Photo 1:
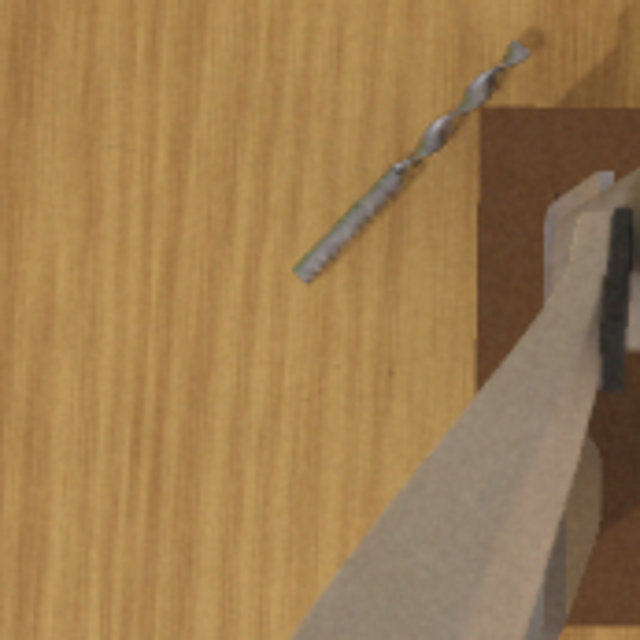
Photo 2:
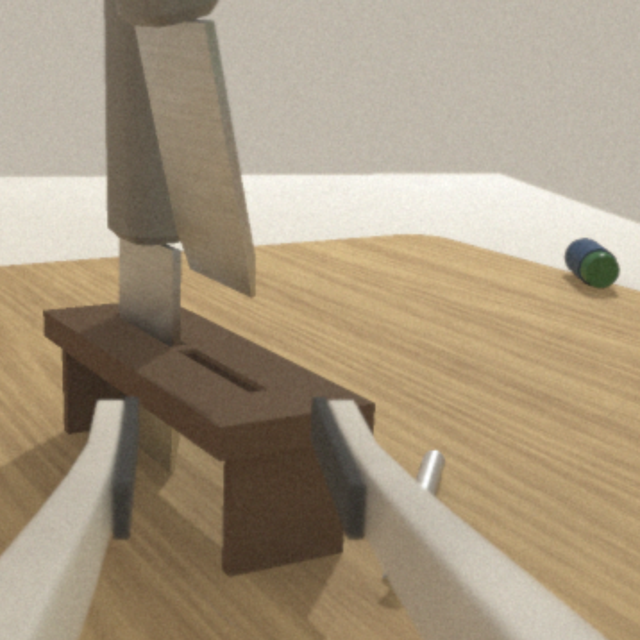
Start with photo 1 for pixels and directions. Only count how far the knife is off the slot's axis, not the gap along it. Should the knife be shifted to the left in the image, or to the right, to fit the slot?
It should be shifted to the right.
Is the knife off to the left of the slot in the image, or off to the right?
It's off to the left.
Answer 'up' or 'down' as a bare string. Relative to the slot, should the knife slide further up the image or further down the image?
up
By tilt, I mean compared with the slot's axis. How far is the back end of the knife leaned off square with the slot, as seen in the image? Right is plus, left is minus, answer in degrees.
14°
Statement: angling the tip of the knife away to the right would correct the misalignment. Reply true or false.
true
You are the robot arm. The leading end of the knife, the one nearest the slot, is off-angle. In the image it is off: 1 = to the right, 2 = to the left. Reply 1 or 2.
2
